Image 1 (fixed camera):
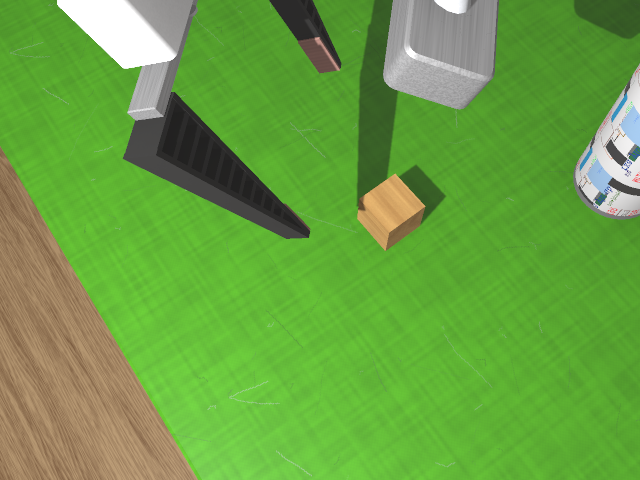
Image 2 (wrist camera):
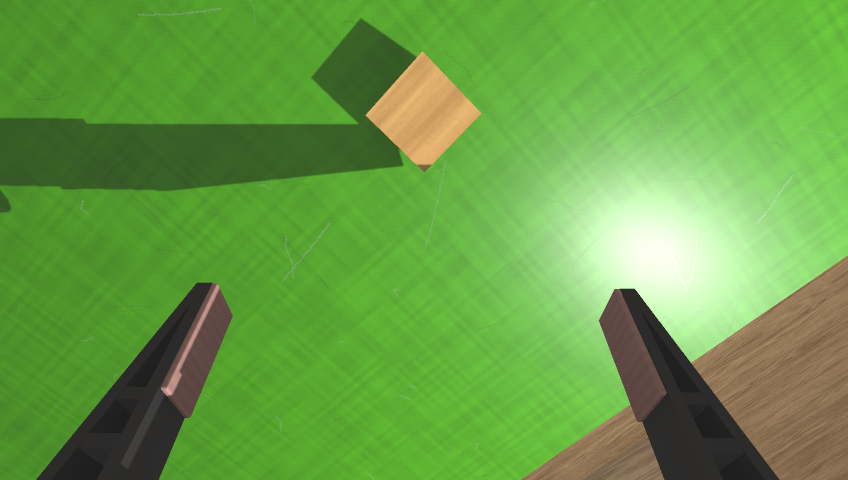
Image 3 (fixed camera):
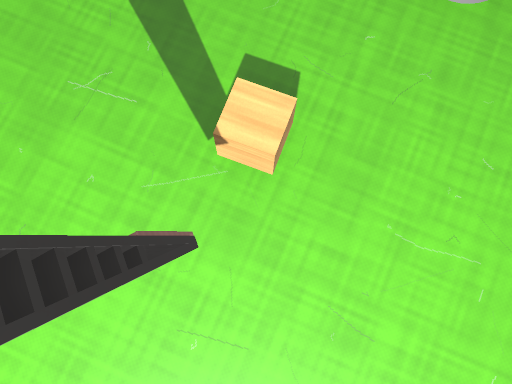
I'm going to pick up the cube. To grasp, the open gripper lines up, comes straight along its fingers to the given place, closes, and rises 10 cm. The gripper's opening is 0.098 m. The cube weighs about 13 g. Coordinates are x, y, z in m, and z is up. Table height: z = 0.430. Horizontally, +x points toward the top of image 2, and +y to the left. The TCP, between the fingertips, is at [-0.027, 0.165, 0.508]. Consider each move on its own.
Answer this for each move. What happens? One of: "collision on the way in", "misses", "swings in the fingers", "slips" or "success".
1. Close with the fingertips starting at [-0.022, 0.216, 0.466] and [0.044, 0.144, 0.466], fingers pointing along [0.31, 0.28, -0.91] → misses
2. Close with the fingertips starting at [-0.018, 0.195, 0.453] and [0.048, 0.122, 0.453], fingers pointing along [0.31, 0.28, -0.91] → success
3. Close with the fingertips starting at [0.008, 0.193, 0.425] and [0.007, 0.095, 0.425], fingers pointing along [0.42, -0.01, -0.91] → collision on the way in
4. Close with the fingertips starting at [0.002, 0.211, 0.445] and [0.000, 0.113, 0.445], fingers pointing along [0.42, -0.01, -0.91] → slips
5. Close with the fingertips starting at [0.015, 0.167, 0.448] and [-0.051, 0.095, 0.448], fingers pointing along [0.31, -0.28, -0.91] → collision on the way in
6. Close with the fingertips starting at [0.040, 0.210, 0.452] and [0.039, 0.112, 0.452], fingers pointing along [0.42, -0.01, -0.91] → slips
